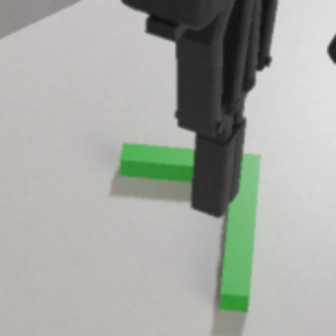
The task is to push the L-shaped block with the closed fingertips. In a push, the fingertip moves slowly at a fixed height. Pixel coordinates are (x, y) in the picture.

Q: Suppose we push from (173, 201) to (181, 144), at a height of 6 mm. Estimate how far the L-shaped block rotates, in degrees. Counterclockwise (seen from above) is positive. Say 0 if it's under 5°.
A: -20

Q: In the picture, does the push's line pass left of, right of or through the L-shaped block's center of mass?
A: Left of it

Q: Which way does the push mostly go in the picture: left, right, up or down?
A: up
